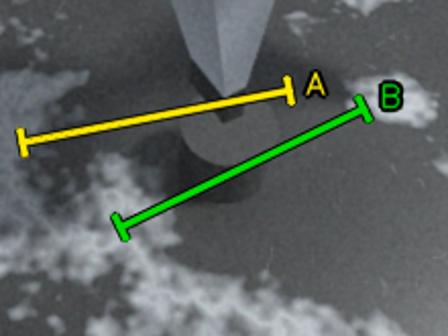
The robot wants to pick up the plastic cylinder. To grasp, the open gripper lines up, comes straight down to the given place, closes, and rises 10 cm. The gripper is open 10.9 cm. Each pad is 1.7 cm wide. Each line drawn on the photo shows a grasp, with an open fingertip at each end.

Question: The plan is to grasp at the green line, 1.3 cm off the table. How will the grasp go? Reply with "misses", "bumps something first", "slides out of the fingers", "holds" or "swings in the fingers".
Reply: holds
